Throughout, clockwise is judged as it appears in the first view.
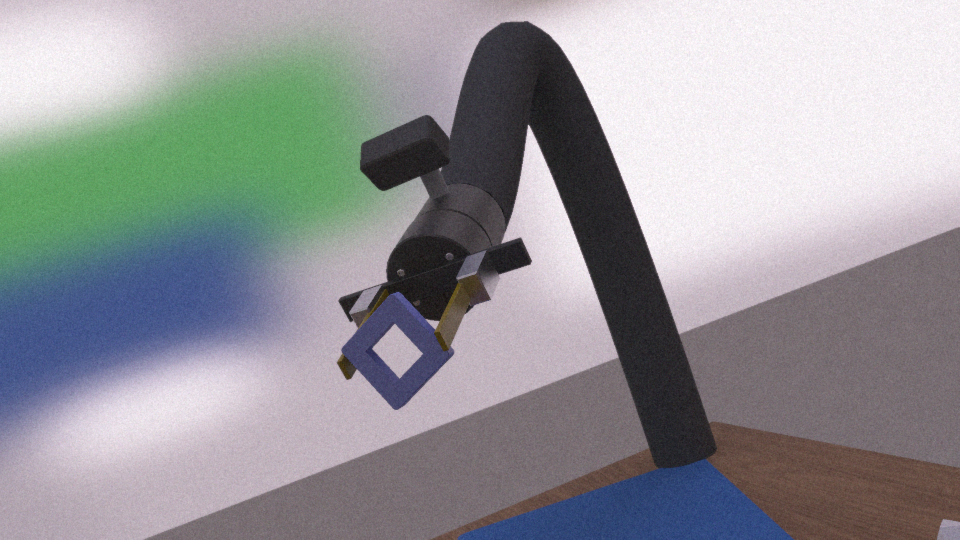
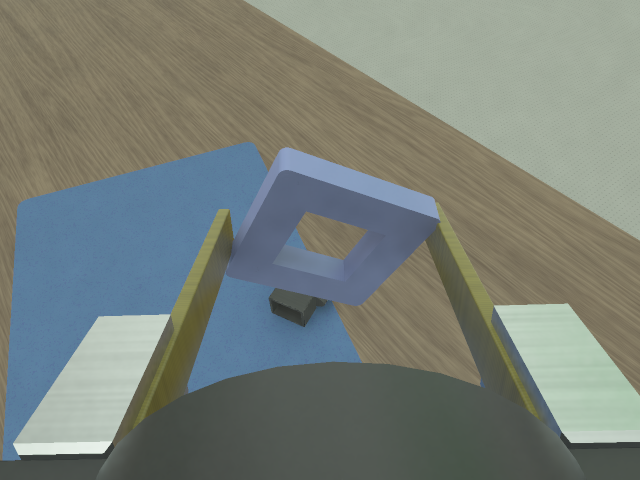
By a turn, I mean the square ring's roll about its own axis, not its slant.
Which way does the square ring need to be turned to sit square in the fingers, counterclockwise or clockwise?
Clockwise
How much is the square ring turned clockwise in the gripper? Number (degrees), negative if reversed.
-27
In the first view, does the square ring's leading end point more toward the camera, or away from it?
Toward
